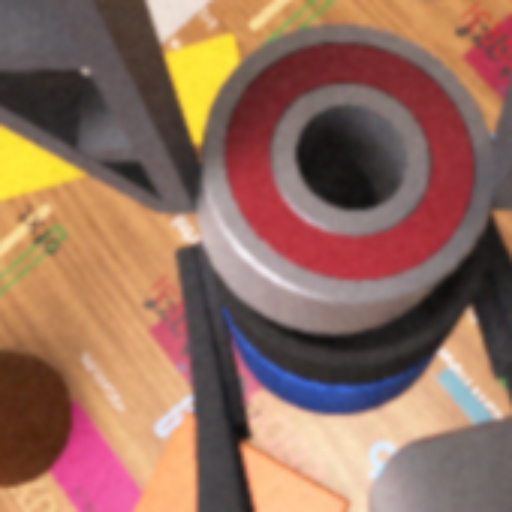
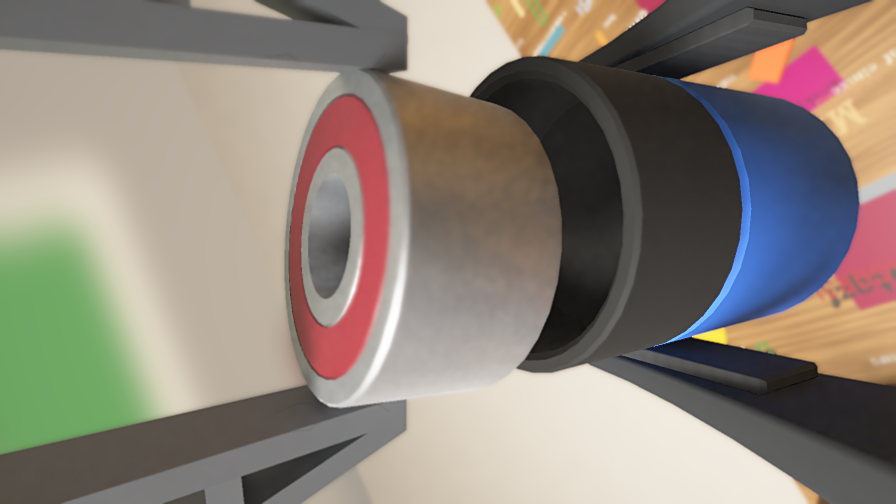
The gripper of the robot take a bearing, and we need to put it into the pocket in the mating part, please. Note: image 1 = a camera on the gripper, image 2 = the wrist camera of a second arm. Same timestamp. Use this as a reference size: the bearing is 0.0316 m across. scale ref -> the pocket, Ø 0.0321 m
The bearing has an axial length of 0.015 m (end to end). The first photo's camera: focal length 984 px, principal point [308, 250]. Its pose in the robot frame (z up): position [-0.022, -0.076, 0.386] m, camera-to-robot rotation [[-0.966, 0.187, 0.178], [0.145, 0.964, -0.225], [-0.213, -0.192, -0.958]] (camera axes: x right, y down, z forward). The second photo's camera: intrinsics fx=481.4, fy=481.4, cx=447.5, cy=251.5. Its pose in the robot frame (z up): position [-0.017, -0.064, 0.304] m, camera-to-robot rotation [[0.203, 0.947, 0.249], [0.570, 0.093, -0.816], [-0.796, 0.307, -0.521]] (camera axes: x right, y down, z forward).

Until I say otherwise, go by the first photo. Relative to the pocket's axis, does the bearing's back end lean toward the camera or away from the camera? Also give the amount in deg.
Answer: 0°

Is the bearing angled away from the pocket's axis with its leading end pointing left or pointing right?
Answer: left

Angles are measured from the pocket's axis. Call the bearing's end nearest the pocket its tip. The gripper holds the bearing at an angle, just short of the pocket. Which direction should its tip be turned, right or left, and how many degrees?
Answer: Right, 8 degrees

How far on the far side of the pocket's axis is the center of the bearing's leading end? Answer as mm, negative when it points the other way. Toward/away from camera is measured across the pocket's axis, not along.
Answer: -0.4
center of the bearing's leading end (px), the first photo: [328, 203]
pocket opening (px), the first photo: [349, 222]
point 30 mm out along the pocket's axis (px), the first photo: [363, 121]
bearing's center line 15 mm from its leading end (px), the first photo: [351, 157]
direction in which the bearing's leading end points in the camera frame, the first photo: [-0.14, 0.28, 0.95]
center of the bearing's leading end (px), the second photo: [457, 245]
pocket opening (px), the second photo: [508, 219]
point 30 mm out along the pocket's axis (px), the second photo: [236, 231]
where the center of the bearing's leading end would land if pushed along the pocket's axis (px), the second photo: [507, 242]
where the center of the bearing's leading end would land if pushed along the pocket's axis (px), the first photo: [327, 222]

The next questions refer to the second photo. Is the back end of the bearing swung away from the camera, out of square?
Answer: No

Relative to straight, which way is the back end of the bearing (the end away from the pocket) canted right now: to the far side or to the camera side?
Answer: Camera side
